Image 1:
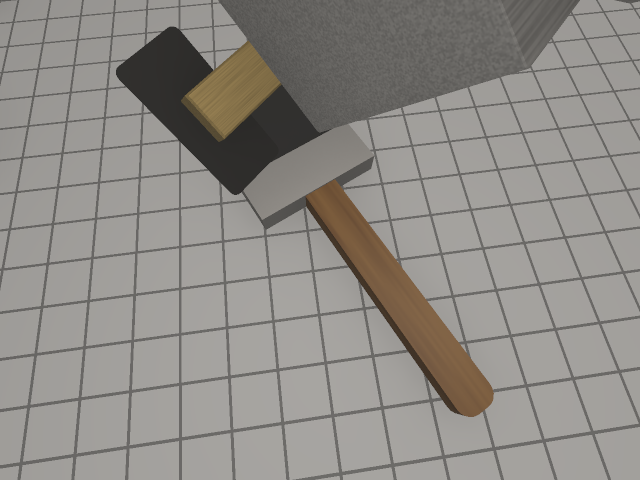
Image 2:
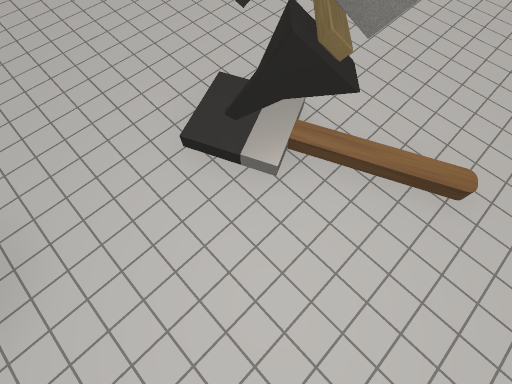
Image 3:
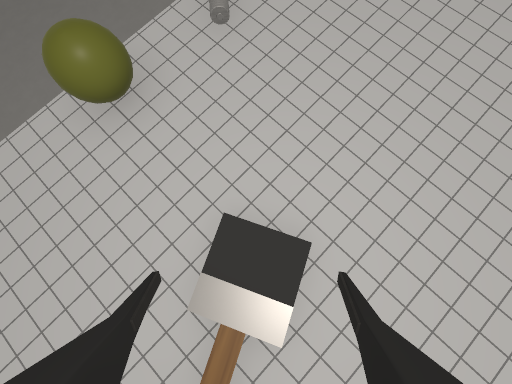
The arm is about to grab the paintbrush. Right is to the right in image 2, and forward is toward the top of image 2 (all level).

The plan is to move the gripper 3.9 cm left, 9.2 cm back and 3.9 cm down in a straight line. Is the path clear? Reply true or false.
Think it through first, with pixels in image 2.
Path of the gripper's tip: [235, 51] to [161, 230]
Height above the table: 6.1 cm to 2.1 cm
Nothing is in the way.
Answer: true
